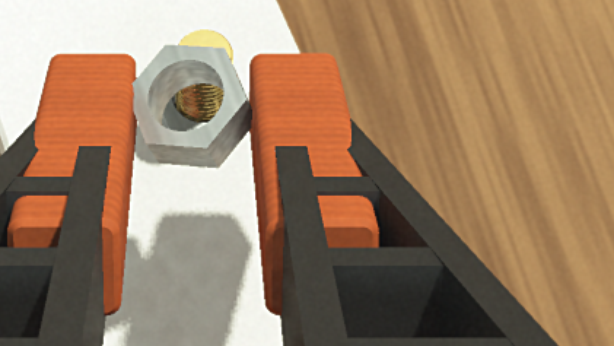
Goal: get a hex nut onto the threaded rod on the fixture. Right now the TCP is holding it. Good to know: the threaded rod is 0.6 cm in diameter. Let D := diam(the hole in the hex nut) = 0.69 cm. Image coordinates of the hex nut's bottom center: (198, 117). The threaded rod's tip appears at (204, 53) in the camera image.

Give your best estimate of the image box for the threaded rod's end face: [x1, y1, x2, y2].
[175, 28, 233, 78]
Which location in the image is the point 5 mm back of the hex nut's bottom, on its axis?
(185, 95)
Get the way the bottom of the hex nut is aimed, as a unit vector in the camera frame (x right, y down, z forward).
[0.23, 0.44, 0.87]
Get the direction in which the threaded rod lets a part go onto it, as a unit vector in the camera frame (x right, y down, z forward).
[0.00, 0.47, 0.88]
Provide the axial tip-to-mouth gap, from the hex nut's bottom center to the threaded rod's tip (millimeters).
10.8 mm
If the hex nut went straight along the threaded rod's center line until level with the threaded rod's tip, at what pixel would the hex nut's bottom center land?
(198, 166)
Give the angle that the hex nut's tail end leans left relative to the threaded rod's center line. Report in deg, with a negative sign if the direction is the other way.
13
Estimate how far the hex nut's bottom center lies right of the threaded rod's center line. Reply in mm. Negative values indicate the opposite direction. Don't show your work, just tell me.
-0.5
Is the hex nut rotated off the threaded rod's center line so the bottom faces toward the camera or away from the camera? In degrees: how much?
Away, 2 degrees
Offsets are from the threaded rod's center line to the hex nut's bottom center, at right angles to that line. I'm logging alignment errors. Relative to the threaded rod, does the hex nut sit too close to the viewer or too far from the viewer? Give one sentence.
It sits too close to the viewer.
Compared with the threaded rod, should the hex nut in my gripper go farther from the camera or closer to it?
It should go farther from the camera.
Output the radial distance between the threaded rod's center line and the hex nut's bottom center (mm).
12.4 mm
